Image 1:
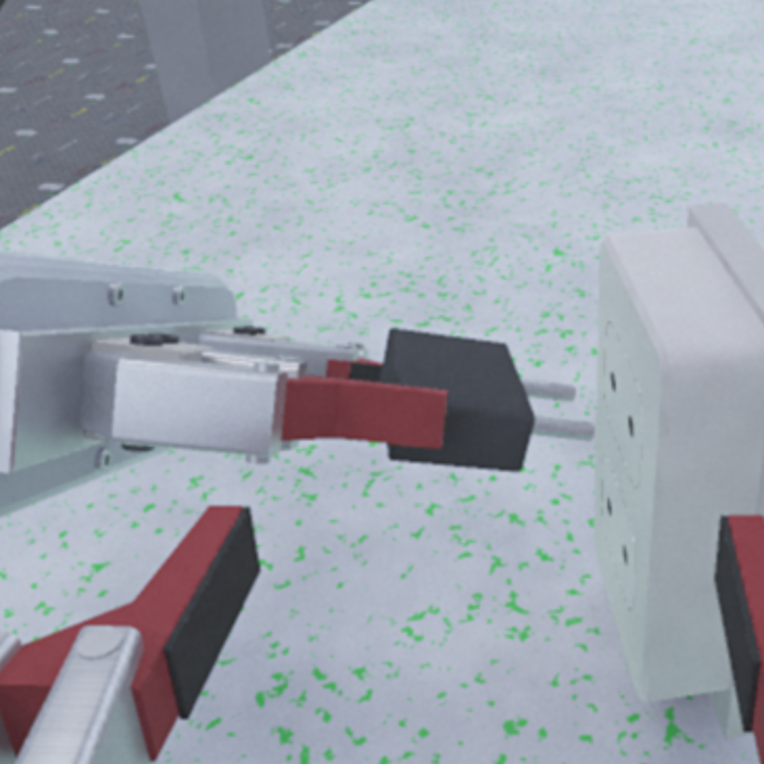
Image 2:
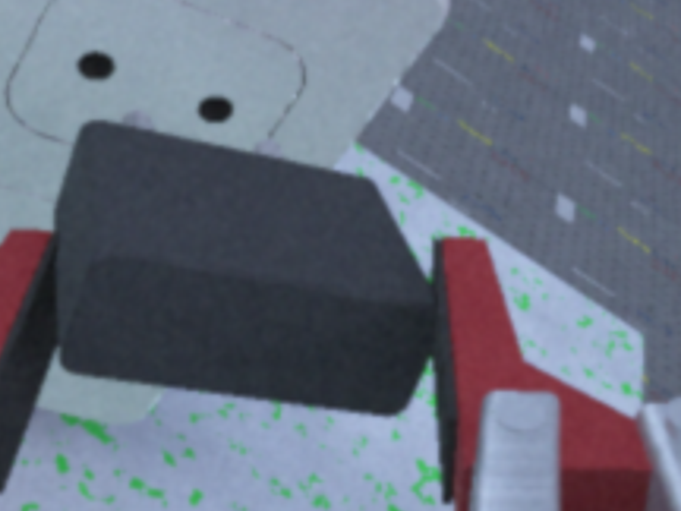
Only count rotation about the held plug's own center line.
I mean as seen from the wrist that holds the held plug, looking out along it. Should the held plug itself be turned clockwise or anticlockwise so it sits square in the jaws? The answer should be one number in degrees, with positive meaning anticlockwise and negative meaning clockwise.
20
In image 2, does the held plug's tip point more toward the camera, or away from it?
away
